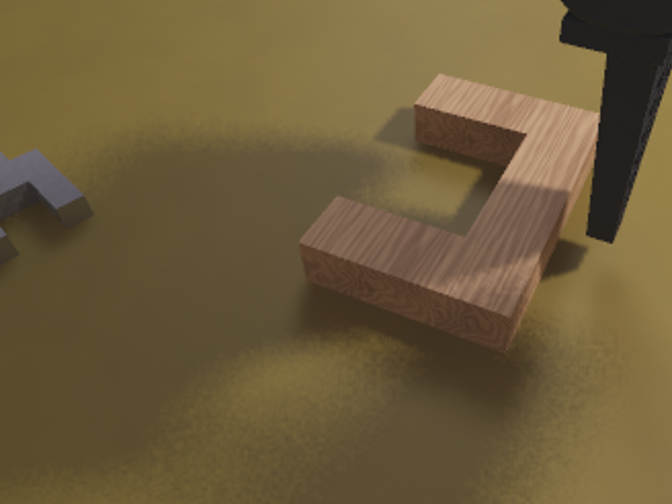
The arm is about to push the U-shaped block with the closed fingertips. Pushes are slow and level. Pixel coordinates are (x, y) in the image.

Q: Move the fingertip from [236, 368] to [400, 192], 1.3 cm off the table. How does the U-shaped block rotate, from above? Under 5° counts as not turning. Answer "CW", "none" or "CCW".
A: CW
